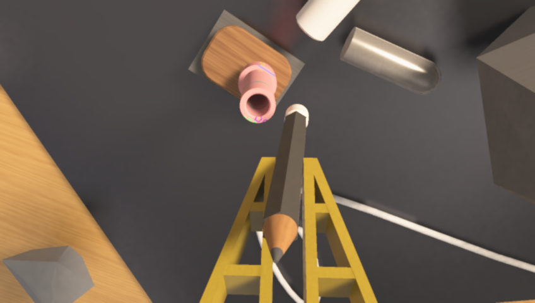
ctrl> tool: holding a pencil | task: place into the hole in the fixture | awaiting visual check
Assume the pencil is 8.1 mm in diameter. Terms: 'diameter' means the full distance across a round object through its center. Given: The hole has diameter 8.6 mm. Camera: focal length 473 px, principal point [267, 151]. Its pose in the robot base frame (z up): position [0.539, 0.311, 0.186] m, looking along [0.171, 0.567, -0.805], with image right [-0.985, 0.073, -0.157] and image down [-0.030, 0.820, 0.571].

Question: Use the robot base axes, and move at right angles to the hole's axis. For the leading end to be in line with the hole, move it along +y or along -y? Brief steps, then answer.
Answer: Move right ≈ -14.0 mm, along [-0.98, 0.08, -0.18]
Move down in the image ≈ -2.9 mm, along [0.03, 0.96, 0.27]
y: -14.0 × 0.08 + -2.9 × 0.96 = -3.9 mm
Final answer: -y
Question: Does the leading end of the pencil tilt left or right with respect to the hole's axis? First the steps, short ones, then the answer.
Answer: Leading end at [297, 114]
50 mm back along its center line: [288, 169]
If it were straight, that would be at [312, 164]
The difference has a component of 23.6 px left
At about 3.86 px/mm, that's 23.6 / 3.86 = 6.1 mm
Its back end leans asin(6.1 / 50) = 7° that way, so its leading end points right
Final answer: Right
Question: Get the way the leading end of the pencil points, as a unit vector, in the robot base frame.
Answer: [0.07, 0.24, -0.97]
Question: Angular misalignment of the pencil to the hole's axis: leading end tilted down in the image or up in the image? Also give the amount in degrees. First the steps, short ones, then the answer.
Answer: Leading end at [297, 114]
50 mm back along its center line: [288, 169]
If it were straight, that would be at [312, 164]
The difference has a component of 5.2 px down in the image
At about 3.6 px/mm, that's 5.2 / 3.6 = 1.4 mm
Its back end leans asin(1.4 / 50) = 2° that way, so its leading end points up in the image
Final answer: 2° up
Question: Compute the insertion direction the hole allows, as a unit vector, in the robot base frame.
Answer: [0.19, 0.26, -0.95]
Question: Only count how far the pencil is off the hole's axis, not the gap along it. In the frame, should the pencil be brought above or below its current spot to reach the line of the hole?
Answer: Above
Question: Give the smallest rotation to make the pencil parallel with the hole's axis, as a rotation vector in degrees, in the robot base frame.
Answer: [1, -7, -2]
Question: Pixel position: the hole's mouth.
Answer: [257, 105]
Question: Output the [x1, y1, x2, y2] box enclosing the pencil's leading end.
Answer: [288, 106, 305, 122]
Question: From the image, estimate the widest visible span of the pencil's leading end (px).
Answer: 17
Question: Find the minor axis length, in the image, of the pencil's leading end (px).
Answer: 16
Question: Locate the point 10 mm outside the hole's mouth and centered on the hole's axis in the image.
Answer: [257, 112]
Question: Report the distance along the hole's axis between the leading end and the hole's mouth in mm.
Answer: Hard to tell from nearly end-on: probably 0 to 15 mm. A side view would settle it.
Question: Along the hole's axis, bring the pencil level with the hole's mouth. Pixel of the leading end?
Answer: [296, 113]
